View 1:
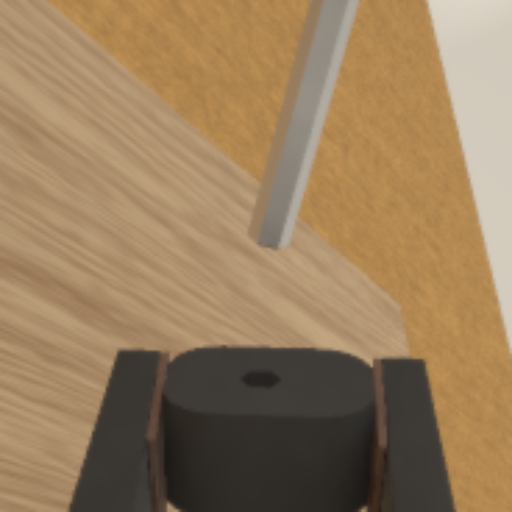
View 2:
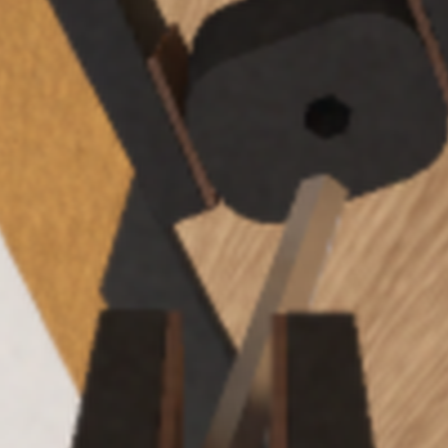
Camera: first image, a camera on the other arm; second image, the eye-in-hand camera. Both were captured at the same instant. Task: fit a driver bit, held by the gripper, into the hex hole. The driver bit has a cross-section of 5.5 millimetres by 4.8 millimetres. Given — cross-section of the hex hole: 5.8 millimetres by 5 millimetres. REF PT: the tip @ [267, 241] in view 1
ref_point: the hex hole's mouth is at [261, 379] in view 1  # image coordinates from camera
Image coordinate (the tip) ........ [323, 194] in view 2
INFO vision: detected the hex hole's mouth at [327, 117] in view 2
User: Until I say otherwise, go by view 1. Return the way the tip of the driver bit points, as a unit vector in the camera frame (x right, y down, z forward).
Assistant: [-0.26, 0.86, 0.44]
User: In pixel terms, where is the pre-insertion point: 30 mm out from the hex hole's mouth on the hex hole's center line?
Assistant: [265, 162]
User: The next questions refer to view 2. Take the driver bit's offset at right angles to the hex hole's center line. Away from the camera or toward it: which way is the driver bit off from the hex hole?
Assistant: toward
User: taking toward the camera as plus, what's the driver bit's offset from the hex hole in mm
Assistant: +1.2 mm
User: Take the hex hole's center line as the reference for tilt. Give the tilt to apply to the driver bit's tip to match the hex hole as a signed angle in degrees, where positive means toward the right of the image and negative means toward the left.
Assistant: -13°
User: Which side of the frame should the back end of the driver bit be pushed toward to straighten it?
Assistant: Right
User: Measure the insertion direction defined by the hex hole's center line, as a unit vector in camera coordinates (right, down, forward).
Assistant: [0.02, -0.57, 0.82]
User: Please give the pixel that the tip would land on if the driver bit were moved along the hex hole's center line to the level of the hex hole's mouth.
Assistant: [318, 108]
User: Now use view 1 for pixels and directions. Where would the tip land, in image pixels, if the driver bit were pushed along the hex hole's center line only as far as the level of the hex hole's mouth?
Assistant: [264, 384]
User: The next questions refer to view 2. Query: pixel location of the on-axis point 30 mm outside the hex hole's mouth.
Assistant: [336, 252]
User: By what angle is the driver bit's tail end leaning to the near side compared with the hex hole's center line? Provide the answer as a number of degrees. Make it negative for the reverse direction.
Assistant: -4
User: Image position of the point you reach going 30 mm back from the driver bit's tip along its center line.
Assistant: [260, 371]
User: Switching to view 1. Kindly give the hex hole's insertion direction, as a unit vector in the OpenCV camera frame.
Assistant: [-0.02, 0.89, 0.45]
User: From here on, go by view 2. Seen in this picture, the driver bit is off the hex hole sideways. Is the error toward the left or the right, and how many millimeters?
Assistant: Toward the left, 0.9 mm
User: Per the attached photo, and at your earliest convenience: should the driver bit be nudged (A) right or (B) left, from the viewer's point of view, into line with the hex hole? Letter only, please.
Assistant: A
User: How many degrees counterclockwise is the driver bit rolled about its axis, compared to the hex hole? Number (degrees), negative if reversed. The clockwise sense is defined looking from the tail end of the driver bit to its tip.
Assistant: 1
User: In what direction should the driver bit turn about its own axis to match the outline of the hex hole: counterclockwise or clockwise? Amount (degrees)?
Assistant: Clockwise, 1 degree
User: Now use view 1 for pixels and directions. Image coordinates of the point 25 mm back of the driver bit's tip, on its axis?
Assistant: [321, 47]
